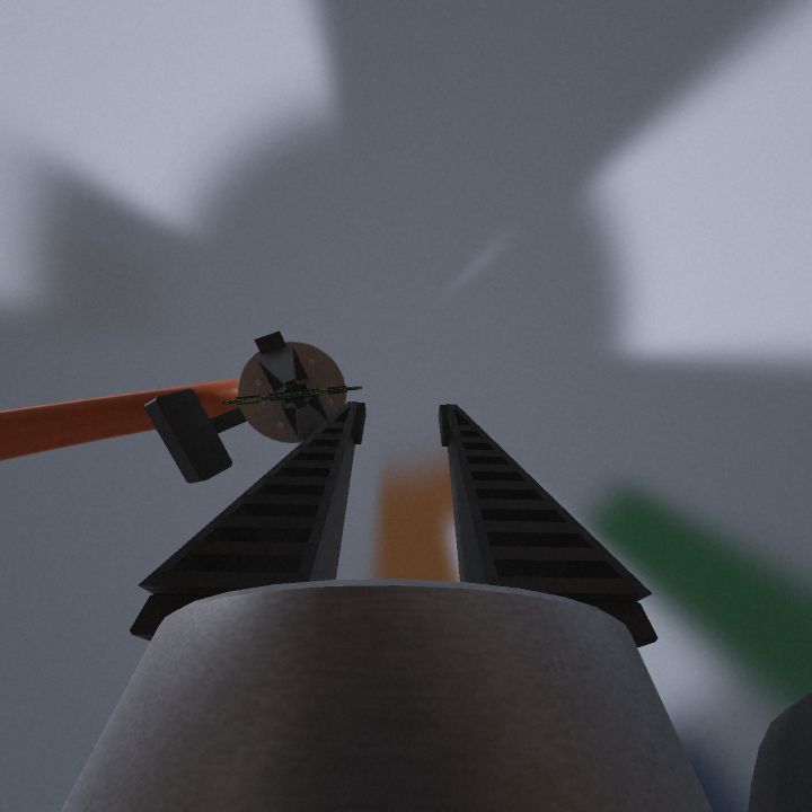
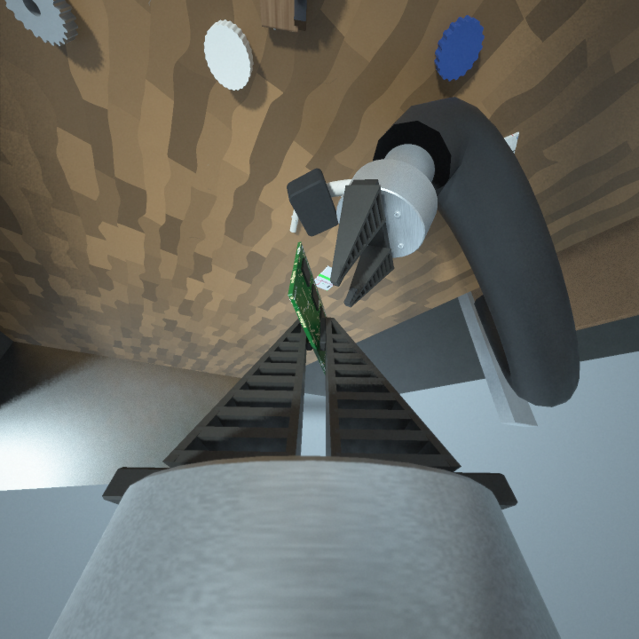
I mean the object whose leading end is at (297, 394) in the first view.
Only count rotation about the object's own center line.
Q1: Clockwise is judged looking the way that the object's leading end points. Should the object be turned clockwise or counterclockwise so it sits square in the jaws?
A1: clockwise
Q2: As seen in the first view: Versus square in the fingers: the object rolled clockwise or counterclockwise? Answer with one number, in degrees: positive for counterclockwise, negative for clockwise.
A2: -17
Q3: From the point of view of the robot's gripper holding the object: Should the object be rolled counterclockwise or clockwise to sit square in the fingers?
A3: clockwise
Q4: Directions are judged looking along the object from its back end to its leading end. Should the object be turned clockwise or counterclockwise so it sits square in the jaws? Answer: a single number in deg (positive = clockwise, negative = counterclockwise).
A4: 17
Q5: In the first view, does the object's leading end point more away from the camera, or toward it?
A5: toward
